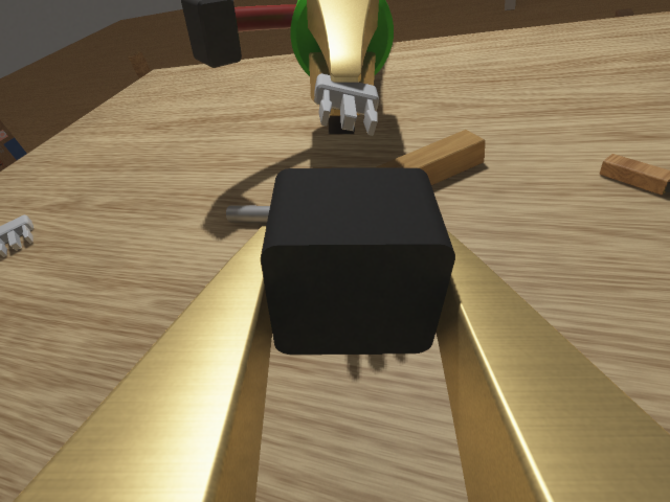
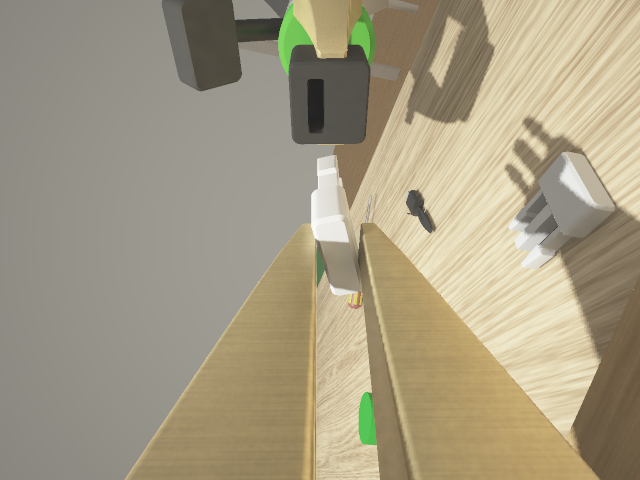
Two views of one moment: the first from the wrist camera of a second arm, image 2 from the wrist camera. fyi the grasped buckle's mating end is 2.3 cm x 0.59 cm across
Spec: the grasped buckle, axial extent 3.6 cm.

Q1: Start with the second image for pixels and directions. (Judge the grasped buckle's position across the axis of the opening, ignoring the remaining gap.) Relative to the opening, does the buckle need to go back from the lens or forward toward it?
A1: Forward toward the lens, 1.7 mm.

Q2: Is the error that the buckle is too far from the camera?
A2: Yes

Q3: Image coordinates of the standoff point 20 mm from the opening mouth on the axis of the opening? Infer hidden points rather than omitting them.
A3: (316, 126)

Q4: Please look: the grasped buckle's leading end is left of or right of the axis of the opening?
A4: right

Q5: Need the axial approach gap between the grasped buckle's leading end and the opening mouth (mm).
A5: 62.1 mm

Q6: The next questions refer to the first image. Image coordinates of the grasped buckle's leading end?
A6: (349, 123)

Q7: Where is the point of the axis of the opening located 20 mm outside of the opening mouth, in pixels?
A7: (349, 166)

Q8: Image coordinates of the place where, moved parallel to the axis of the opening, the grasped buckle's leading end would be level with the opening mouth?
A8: (357, 223)

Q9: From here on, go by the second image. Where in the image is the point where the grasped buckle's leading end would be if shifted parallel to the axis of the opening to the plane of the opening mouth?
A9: (328, 110)

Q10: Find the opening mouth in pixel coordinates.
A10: (316, 107)

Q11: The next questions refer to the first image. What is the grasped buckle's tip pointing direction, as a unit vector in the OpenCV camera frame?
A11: [0.02, 0.66, -0.75]

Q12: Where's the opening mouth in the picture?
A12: (352, 206)

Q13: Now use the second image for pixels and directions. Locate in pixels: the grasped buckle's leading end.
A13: (333, 184)

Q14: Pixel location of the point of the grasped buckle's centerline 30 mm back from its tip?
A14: (338, 244)

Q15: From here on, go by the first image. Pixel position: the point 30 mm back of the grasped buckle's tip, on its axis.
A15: (346, 94)

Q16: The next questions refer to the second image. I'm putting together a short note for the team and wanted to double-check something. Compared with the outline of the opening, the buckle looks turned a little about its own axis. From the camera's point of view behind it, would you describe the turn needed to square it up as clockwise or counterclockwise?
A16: Clockwise

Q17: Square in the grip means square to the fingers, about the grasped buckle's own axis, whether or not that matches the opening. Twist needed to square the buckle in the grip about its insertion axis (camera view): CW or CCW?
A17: CW

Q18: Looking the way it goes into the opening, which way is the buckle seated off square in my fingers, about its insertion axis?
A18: Counterclockwise

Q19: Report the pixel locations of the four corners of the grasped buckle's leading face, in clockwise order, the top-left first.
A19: (317, 158), (335, 154), (348, 208), (331, 211)

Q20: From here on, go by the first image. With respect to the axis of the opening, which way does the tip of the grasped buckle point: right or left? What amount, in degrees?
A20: 0°
